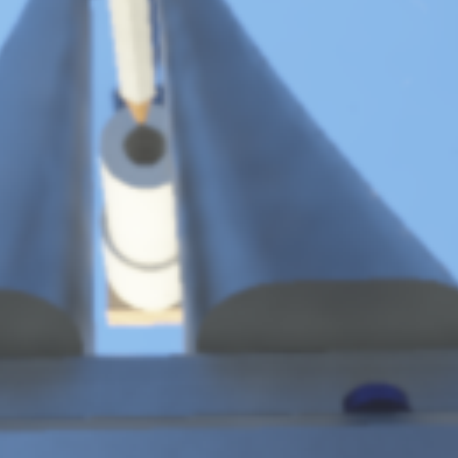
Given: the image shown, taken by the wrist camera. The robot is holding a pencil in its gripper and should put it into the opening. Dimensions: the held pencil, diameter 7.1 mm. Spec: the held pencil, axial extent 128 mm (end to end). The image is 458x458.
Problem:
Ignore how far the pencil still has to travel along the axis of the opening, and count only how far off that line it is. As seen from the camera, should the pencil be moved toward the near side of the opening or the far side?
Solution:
near
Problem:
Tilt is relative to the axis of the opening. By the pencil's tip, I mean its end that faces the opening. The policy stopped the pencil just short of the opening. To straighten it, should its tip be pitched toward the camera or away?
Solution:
Its tip should be pitched away from the camera.
